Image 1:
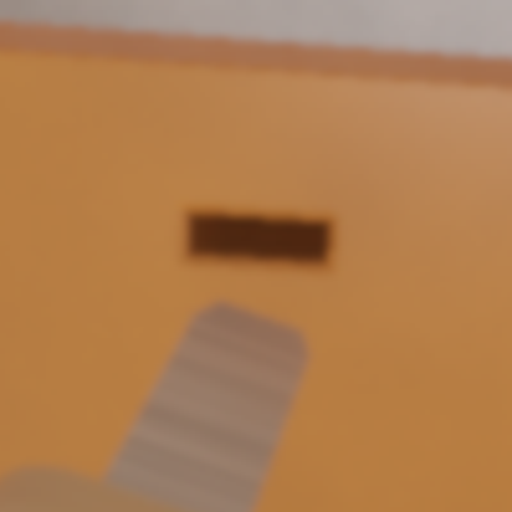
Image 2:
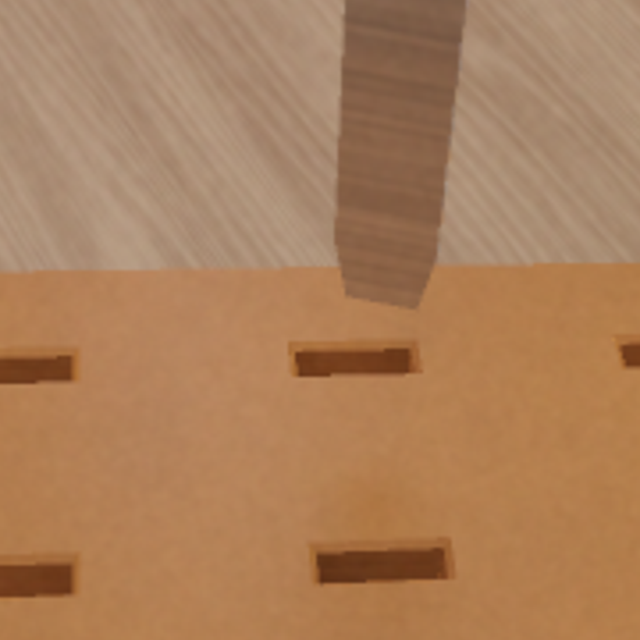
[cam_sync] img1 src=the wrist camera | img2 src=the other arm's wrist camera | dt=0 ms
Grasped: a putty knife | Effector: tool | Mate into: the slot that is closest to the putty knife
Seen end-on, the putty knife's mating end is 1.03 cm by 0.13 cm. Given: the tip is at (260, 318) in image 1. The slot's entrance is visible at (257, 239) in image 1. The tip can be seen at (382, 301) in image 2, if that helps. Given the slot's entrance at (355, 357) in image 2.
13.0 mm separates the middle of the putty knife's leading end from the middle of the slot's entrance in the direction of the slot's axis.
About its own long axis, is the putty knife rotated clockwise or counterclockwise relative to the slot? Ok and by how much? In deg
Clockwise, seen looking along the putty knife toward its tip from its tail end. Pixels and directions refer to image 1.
clockwise, 16.9°

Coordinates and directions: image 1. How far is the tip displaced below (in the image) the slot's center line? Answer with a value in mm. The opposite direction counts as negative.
5.4

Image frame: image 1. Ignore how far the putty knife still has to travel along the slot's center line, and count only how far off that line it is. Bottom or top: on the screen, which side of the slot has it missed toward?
bottom

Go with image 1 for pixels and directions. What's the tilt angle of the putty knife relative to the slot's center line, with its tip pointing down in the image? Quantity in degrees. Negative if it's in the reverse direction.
-5.2

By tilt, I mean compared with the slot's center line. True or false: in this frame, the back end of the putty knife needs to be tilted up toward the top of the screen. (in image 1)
True
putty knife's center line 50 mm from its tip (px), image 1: (184, 485)
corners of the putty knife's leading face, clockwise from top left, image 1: (220, 300), (302, 330), (299, 337), (218, 307)
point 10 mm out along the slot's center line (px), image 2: (359, 288)
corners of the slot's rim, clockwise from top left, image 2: (294, 346), (411, 343), (415, 369), (297, 371)
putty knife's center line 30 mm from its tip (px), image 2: (400, 65)
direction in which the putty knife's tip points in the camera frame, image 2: [-0.10, 0.53, 0.85]
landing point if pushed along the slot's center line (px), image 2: (375, 391)
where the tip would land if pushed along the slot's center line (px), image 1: (273, 298)

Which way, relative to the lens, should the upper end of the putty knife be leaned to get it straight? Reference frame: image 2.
Away from the lens
